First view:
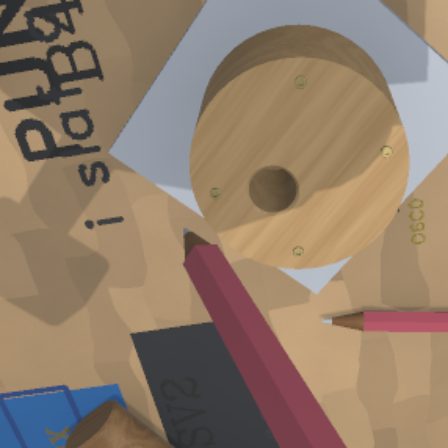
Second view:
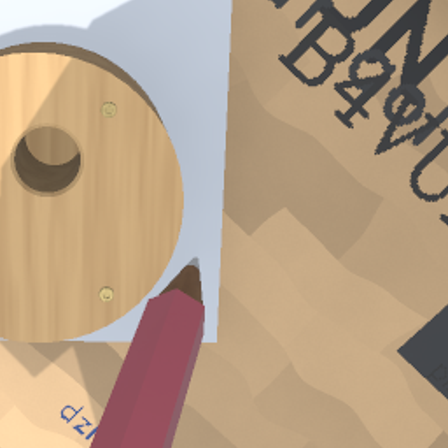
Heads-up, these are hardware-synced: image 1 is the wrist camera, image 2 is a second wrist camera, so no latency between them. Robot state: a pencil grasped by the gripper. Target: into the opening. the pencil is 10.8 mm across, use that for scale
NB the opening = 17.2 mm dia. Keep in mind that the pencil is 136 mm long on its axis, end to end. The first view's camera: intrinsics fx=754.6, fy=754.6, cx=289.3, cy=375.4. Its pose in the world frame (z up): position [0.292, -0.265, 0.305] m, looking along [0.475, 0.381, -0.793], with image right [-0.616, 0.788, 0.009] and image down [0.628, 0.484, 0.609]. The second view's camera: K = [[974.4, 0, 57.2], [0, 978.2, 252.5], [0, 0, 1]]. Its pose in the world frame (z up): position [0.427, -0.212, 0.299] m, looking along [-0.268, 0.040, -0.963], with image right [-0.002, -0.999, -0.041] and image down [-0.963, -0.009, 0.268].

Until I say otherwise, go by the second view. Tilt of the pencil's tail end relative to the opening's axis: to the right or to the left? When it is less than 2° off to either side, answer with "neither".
left
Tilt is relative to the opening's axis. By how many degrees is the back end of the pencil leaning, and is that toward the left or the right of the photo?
14°, toward the left.
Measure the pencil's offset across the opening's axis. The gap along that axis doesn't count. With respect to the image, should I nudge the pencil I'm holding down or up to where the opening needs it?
up
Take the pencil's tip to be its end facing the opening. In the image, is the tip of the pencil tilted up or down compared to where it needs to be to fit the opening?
up
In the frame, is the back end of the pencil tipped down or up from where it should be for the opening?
down
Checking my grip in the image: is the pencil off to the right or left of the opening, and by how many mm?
Right, 31 mm
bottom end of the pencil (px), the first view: (185, 229)
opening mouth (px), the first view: (272, 191)
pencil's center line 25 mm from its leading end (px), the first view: (210, 272)
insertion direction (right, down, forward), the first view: [-0.01, -0.61, 0.79]
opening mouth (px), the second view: (47, 160)
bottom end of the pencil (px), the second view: (195, 259)
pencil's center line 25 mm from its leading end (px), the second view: (170, 333)
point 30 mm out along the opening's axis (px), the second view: (40, 184)
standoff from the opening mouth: 75 mm
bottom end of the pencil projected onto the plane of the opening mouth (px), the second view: (167, 178)
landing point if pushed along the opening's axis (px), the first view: (207, 128)
